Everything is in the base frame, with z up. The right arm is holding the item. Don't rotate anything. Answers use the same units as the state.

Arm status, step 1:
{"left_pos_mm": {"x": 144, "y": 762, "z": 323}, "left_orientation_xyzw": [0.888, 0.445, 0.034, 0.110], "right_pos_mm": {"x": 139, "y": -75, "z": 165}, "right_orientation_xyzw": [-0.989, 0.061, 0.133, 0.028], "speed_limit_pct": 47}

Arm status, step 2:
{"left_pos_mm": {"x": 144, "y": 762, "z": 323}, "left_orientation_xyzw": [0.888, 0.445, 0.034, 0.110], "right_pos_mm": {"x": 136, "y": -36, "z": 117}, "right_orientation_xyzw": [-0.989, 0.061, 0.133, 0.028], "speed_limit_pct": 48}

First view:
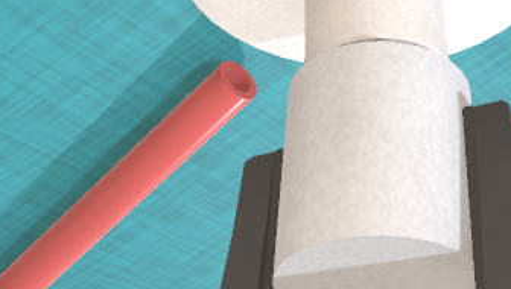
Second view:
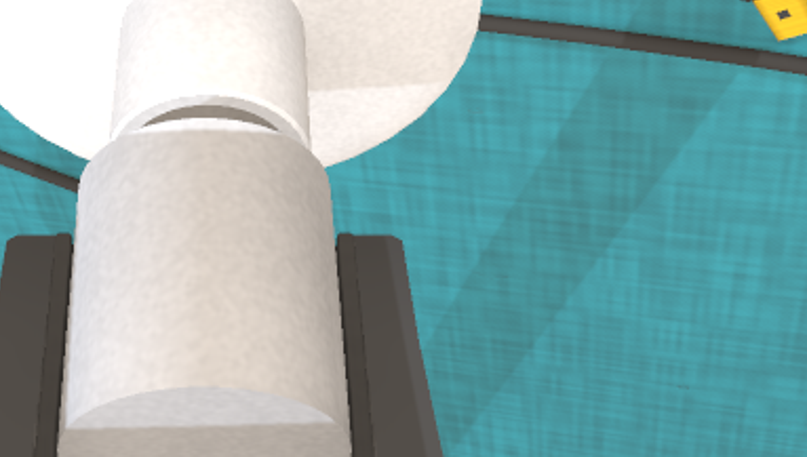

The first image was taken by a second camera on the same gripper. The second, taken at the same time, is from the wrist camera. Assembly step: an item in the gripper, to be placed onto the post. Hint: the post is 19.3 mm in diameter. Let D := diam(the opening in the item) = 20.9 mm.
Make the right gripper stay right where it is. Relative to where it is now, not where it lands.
{"x": 0, "y": 0, "z": 0}

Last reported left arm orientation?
[0.888, 0.445, 0.034, 0.110]
